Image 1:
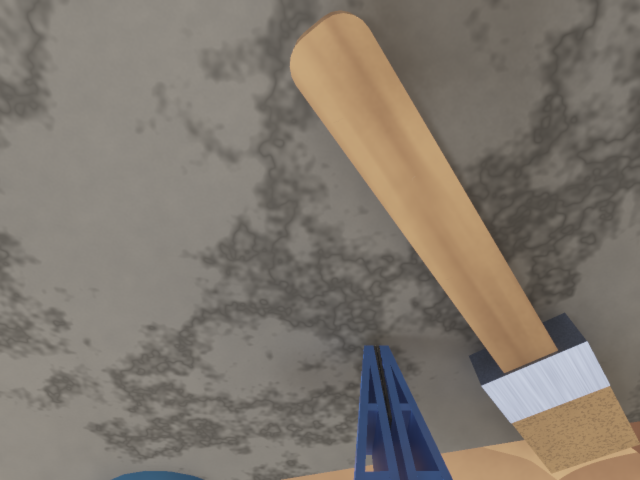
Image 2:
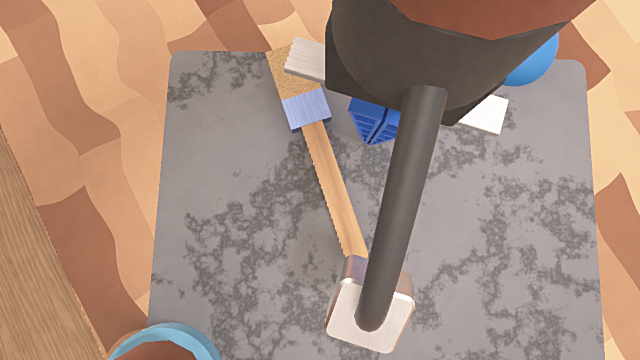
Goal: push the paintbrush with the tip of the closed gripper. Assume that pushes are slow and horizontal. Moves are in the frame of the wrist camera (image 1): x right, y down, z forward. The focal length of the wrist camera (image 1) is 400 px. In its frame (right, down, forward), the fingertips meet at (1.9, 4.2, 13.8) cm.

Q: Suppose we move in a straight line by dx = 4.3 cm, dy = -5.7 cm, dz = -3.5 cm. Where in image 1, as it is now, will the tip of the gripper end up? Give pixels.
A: (560, 182)

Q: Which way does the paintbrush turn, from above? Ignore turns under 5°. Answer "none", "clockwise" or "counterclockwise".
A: clockwise

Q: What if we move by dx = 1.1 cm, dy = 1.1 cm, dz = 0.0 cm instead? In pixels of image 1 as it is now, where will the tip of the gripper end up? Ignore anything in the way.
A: (405, 393)
